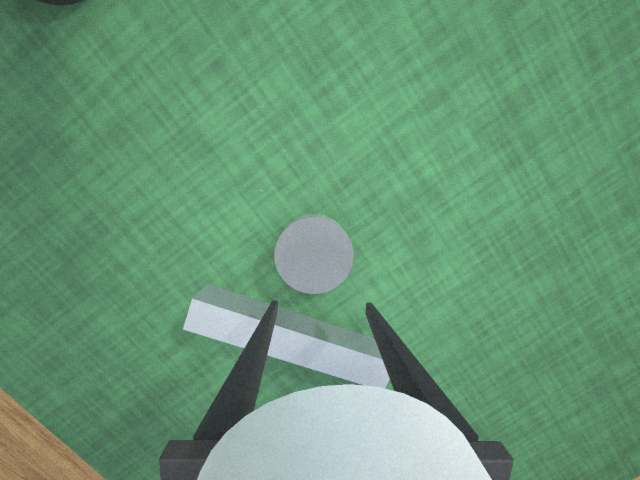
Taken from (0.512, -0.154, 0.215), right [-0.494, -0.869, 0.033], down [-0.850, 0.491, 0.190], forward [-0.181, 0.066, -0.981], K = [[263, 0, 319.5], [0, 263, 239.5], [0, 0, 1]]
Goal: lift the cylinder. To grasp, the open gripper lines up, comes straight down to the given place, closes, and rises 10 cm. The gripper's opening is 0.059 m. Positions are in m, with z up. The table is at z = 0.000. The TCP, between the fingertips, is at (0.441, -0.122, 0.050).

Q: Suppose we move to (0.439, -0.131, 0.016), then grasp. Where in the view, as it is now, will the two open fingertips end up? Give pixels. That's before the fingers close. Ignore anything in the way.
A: (293, 284) and (367, 286)

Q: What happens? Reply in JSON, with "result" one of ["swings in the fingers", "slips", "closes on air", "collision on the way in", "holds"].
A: {"result": "collision on the way in"}

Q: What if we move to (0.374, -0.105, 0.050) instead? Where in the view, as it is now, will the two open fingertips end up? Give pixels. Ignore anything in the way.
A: (306, 392) and (388, 393)

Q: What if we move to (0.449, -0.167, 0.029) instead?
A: (328, 254) and (408, 257)

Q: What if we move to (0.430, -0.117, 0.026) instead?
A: (283, 307) and (359, 308)

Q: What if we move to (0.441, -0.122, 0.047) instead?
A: (278, 304) and (365, 306)
